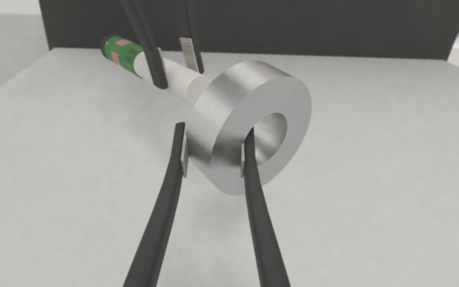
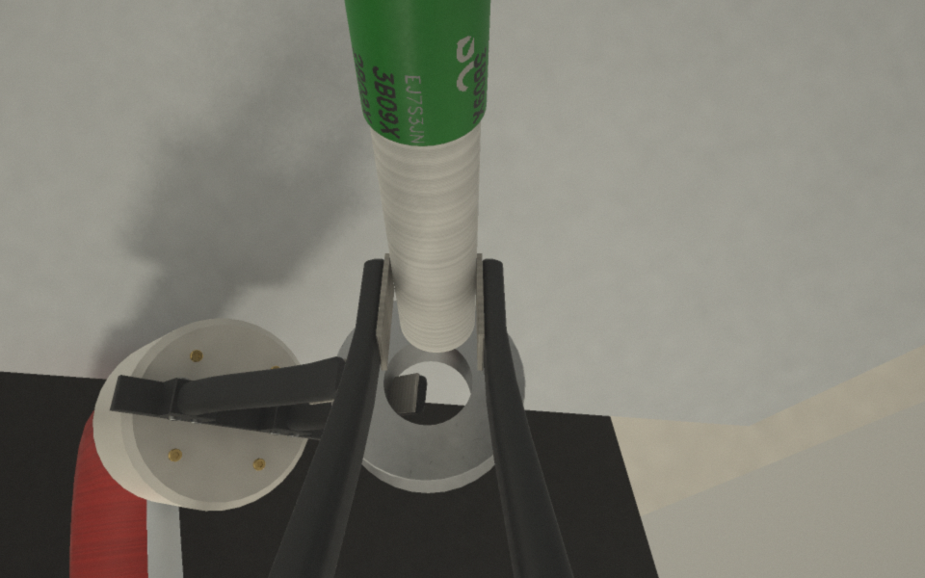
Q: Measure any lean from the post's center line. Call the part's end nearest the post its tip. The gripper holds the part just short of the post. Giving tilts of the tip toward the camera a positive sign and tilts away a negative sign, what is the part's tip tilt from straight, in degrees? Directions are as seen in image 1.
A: +4.4°
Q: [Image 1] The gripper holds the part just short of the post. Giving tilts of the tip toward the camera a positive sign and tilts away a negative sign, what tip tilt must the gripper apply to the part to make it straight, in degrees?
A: -4.4°
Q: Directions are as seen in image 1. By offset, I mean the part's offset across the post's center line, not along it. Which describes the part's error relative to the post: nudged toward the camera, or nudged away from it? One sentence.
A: It's nudged toward the camera.
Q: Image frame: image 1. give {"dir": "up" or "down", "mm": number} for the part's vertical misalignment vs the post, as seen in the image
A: {"dir": "down", "mm": 3.4}
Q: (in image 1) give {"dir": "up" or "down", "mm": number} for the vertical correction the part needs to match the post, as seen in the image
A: {"dir": "up", "mm": 3.4}
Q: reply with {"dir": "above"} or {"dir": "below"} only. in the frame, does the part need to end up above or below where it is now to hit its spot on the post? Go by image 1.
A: {"dir": "above"}
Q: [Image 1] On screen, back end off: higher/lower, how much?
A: Lower, 5.7°
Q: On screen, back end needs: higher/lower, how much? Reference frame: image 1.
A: Higher, 5.7°
